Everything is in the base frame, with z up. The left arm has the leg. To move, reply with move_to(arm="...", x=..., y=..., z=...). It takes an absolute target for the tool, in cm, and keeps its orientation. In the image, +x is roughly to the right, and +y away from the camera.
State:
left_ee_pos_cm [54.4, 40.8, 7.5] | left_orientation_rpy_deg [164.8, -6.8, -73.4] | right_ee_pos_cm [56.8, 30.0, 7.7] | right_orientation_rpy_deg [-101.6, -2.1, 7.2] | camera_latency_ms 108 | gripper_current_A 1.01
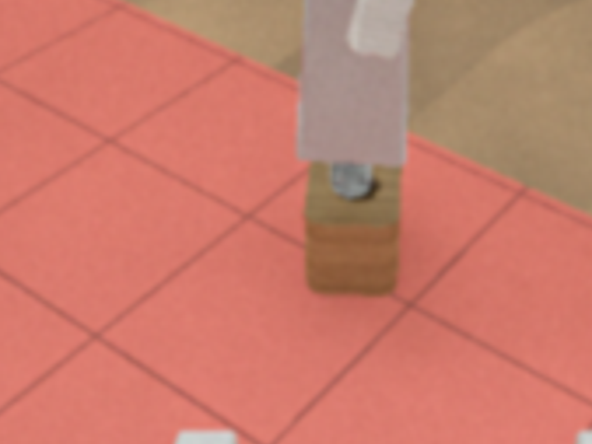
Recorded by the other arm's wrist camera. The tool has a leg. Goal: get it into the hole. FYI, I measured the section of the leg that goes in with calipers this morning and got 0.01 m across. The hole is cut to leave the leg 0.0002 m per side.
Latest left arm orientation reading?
[164.8, -6.8, -73.4]

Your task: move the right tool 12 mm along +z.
move_to(arm="right", x=56.8, y=30.0, z=8.9)
